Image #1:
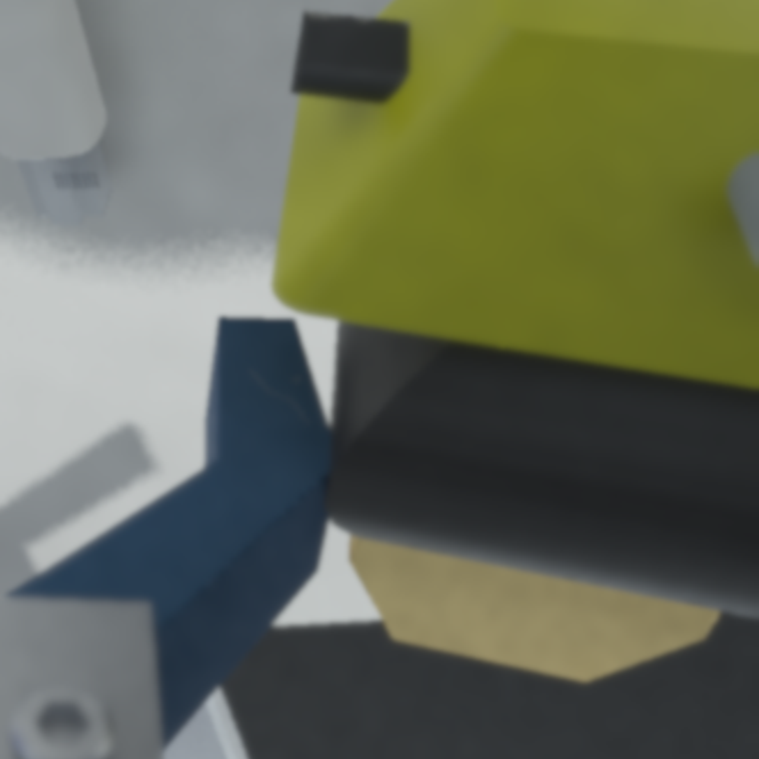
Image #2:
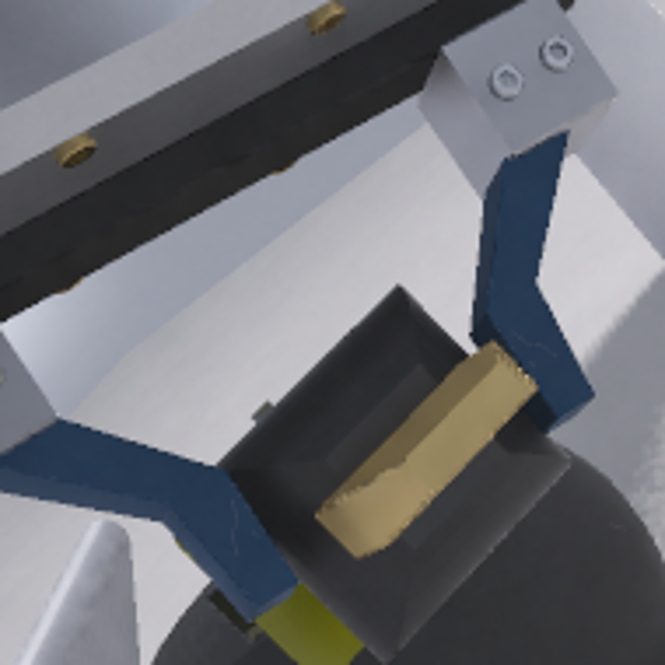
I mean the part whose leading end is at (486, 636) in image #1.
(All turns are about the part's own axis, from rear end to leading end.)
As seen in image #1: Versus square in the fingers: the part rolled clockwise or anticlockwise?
clockwise
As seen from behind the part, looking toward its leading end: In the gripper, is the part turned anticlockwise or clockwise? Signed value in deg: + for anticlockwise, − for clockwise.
-14
